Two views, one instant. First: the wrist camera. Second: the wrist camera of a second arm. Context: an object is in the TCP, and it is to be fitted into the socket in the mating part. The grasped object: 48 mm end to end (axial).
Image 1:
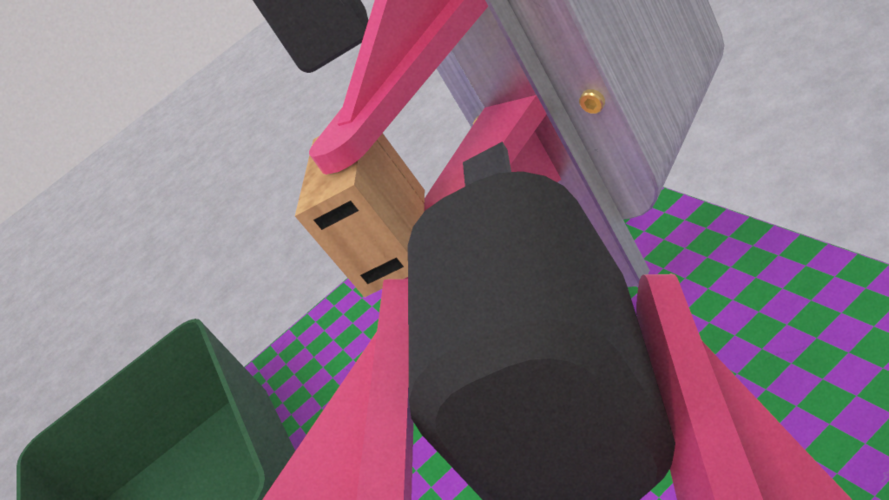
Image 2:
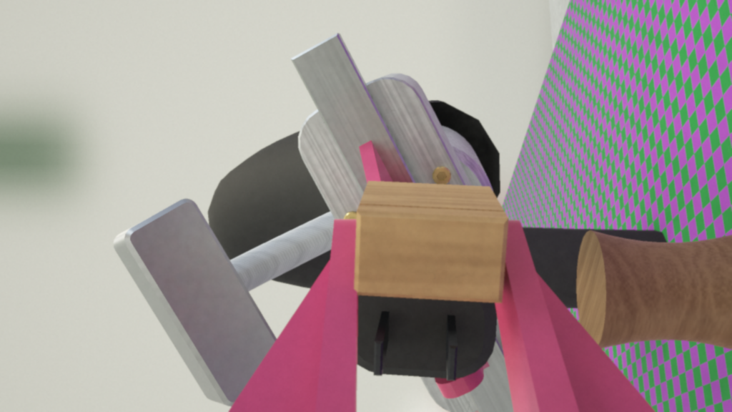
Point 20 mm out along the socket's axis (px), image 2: (425, 195)
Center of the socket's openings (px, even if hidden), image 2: (426, 218)
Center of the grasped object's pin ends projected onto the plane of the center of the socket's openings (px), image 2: (415, 374)
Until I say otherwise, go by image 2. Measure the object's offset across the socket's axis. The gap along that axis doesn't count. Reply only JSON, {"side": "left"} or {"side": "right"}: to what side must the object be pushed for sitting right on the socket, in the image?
{"side": "right"}
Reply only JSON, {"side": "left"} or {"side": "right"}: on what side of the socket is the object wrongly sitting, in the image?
{"side": "left"}
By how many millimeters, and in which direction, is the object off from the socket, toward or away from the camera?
26.2 mm away from the camera
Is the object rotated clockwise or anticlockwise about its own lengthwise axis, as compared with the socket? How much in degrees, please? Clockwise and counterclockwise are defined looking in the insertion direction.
Clockwise, 1°
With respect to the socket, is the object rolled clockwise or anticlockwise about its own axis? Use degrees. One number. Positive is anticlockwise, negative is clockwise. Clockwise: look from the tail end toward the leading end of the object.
-1
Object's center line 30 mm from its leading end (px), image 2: (419, 309)
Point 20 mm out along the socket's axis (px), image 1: (347, 329)
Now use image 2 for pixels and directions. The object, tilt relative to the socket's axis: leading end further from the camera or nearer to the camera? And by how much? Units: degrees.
Nearer, 2°
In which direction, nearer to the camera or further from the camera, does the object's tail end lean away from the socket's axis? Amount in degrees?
Further, 2°
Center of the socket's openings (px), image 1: (359, 243)
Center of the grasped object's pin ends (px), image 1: (506, 186)
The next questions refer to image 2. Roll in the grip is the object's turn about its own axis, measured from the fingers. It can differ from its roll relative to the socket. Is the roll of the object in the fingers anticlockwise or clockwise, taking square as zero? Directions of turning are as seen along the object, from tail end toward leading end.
Anticlockwise
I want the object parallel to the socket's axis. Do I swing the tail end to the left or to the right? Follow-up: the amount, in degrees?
Left, 2°
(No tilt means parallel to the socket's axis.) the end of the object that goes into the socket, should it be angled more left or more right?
right
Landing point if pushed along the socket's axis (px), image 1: (504, 167)
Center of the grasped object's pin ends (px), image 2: (415, 361)
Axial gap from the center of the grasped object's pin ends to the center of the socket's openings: 5.2 mm
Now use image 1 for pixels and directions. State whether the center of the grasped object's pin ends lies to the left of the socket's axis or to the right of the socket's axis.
Right
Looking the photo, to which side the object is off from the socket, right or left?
Right
